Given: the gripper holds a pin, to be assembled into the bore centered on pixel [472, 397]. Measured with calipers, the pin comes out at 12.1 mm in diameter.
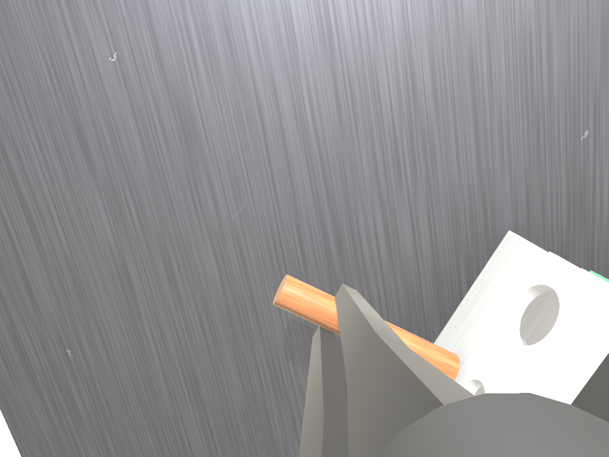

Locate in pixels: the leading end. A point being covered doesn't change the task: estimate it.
(449, 368)
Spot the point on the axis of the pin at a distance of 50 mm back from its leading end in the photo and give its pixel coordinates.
(335, 315)
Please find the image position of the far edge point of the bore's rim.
(462, 392)
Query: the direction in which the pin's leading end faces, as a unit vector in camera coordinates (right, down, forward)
[0.89, 0.44, 0.11]
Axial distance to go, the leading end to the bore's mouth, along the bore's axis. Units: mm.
1.9 mm
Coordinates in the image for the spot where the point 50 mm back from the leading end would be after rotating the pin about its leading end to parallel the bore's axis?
(335, 315)
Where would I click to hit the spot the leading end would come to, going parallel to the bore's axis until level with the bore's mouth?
(454, 370)
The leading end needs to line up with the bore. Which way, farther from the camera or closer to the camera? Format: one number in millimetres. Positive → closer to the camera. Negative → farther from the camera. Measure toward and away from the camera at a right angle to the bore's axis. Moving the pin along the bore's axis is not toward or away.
15.7
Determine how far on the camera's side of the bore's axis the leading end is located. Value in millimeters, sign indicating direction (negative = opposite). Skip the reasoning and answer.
-15.7
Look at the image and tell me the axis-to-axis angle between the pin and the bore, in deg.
0°
